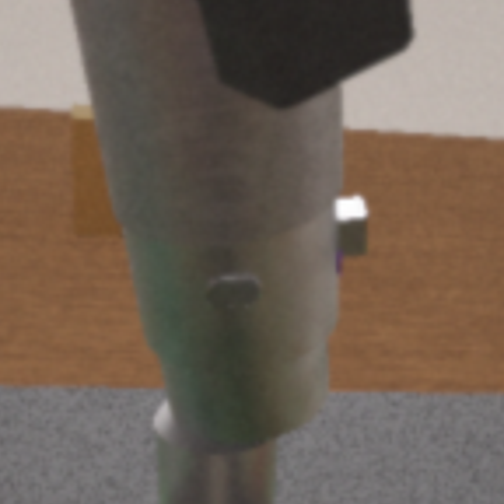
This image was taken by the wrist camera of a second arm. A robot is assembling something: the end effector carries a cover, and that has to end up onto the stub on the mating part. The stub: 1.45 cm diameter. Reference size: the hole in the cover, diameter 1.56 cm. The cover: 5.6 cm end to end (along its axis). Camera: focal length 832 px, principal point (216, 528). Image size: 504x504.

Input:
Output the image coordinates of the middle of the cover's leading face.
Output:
(247, 393)

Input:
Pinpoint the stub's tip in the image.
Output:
(216, 419)

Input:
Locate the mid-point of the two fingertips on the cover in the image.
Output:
(217, 31)

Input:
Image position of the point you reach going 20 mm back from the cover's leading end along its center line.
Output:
(230, 227)

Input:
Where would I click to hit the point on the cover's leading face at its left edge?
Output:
(168, 399)

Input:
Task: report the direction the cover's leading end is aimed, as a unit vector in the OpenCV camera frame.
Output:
[0.11, 0.70, 0.70]

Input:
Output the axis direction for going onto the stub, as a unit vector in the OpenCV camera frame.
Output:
[0.00, 0.78, 0.63]

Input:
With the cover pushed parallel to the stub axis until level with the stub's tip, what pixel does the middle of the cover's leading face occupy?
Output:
(247, 410)

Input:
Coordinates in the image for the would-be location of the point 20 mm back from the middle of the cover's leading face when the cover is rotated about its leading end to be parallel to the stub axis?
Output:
(252, 217)

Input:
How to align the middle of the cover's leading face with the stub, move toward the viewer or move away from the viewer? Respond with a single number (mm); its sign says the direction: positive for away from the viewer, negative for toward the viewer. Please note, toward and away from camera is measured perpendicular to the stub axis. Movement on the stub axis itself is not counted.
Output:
-2.1

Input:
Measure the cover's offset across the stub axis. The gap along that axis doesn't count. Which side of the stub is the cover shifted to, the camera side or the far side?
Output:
The far side, 2.1 mm.

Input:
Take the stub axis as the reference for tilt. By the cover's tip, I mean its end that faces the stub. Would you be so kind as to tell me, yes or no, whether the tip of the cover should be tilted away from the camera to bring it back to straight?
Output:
No

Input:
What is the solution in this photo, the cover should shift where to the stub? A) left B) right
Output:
A

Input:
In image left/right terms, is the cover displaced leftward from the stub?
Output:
No

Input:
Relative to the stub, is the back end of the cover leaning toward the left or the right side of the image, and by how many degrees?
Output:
Toward the left side, 6 degrees

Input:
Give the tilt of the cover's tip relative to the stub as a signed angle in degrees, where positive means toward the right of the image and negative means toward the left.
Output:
+6°
